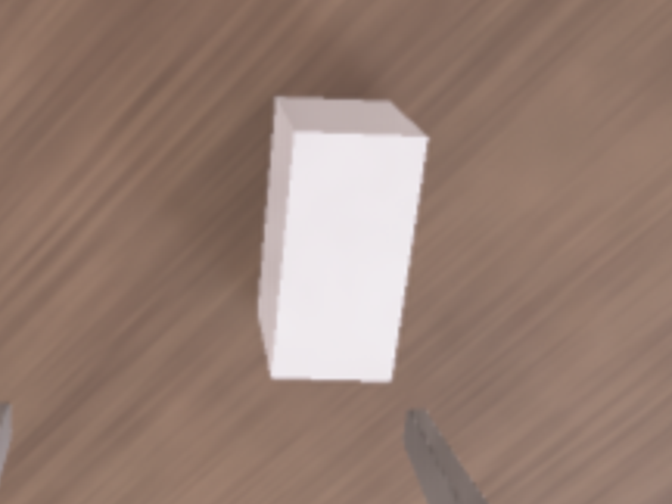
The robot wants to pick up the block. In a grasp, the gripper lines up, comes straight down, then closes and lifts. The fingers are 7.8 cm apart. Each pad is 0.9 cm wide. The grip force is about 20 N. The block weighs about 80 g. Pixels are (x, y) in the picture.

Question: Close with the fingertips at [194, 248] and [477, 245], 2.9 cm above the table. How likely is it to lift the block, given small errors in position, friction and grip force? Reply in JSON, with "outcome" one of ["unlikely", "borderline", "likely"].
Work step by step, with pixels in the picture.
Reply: Way in: clear.
The fingers overlap it by 0.8 cm from their tips.
Width at the pads: 3.3 cm
Once gripped, the pads press on it head-on.
Weight: about 80 g
Center of mass: [332, 235], 0.2 cm horizontally from the middle of where it's gripped
The pads can hold that.
Answer: {"outcome": "likely"}
